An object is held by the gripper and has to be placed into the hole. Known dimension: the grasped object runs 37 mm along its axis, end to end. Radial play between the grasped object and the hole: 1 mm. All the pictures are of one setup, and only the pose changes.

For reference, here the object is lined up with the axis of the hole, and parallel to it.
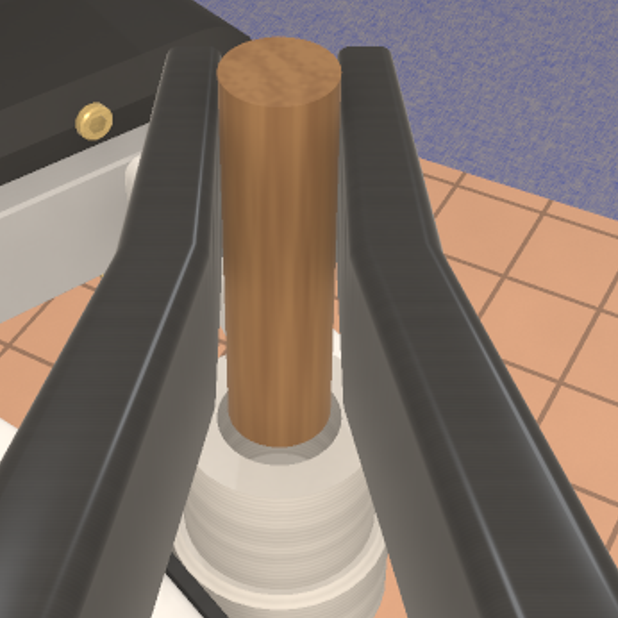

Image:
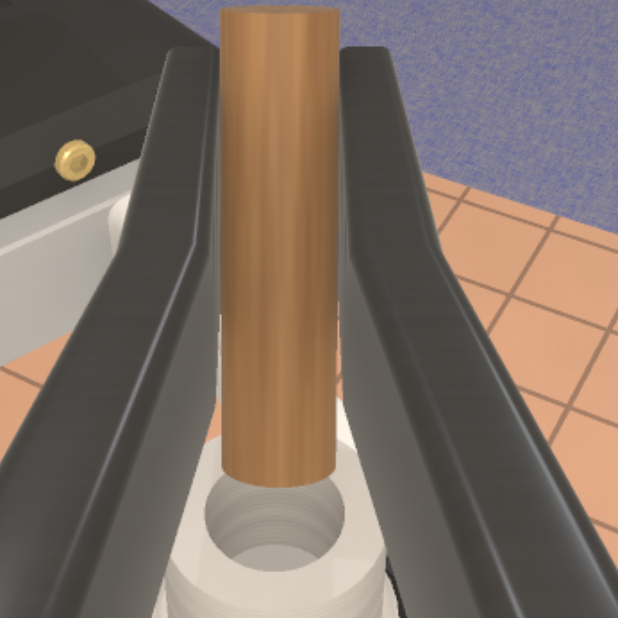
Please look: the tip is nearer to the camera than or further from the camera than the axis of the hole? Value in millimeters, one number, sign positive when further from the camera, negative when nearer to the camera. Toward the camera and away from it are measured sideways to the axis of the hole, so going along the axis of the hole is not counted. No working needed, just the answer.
+3
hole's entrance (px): [274, 511]
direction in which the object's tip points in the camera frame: [0.00, 0.99, 0.14]

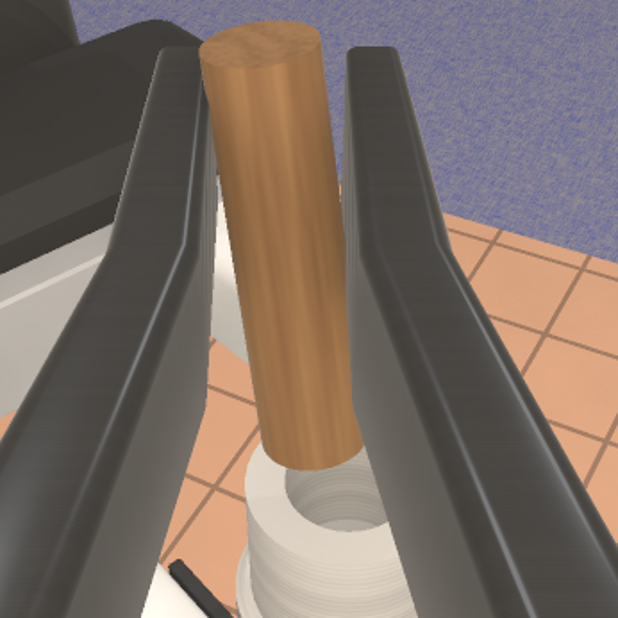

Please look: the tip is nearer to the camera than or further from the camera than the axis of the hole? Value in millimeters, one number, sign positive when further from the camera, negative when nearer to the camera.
0
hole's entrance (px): [348, 480]
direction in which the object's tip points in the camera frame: [0.12, 0.90, 0.42]

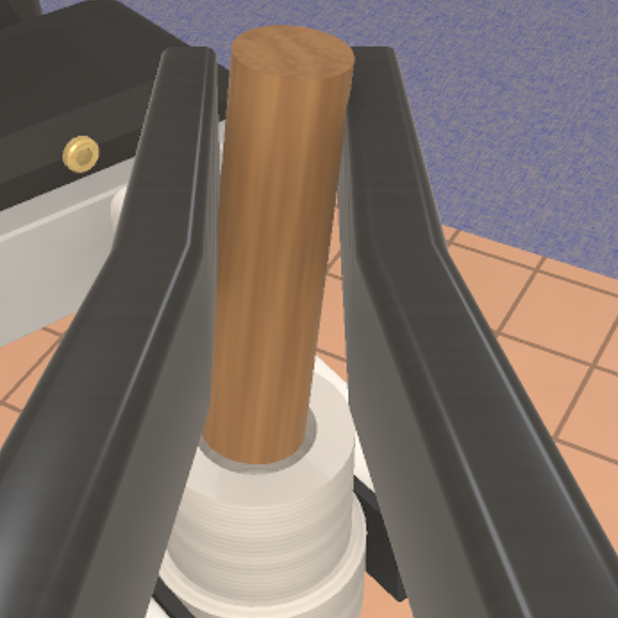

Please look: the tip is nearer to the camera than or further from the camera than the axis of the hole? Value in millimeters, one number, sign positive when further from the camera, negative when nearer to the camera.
-4
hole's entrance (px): [255, 427]
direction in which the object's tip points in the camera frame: [-0.09, 0.87, 0.48]

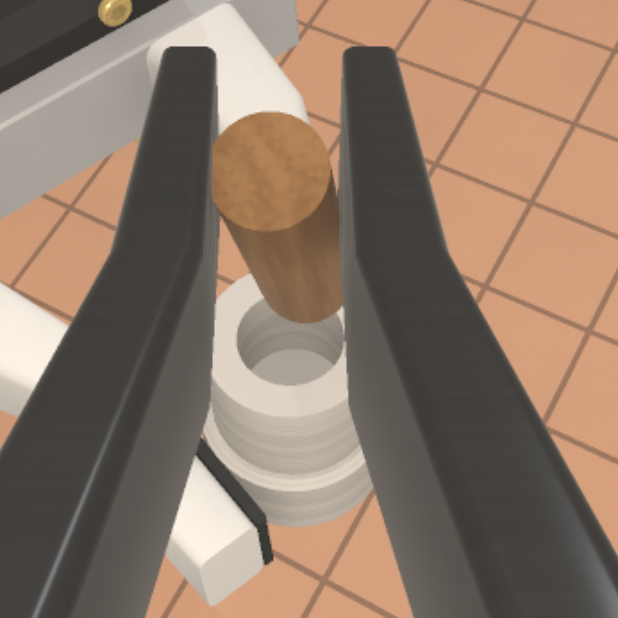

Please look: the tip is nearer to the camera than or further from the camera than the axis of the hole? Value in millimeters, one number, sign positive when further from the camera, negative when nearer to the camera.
+1
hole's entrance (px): [290, 337]
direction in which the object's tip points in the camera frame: [0.09, 0.33, 0.94]

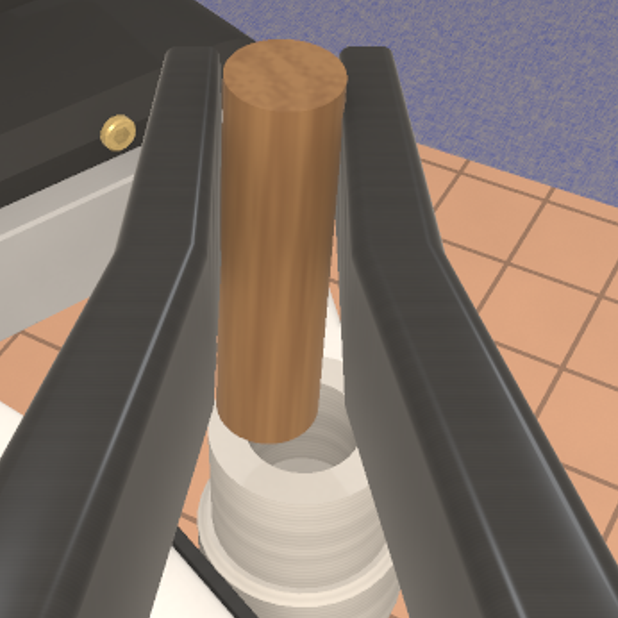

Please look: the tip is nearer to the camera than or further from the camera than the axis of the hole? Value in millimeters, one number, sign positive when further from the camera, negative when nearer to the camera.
-4
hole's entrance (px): [303, 425]
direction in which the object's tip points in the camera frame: [-0.04, 0.79, 0.61]

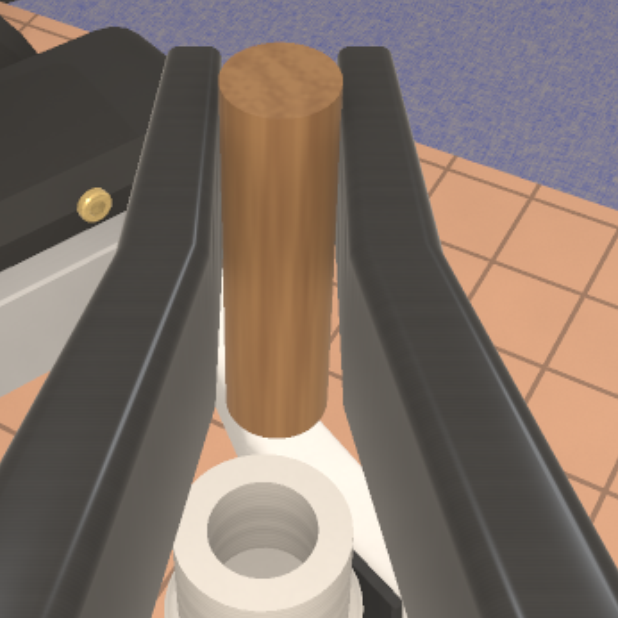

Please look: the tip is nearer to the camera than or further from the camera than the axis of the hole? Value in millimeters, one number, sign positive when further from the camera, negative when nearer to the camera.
0
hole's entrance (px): [262, 528]
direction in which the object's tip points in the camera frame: [-0.01, 0.77, 0.63]

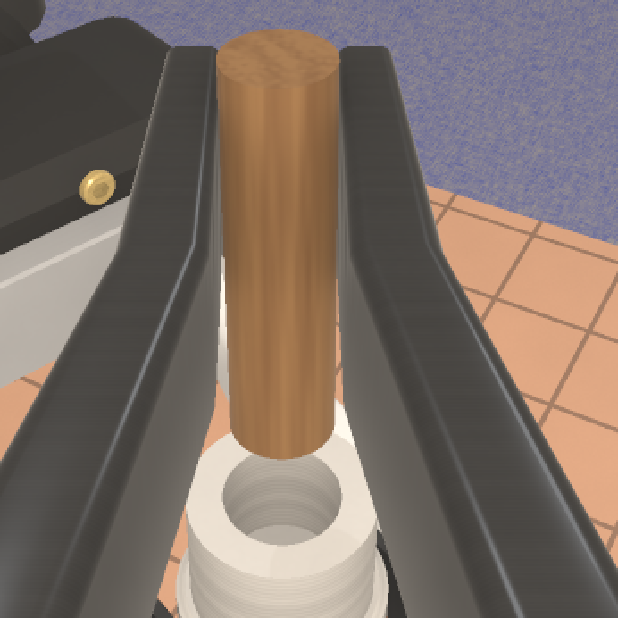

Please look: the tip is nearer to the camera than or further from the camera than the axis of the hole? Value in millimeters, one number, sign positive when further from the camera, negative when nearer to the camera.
-2
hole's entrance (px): [282, 495]
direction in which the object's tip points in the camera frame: [0.01, 0.86, 0.52]
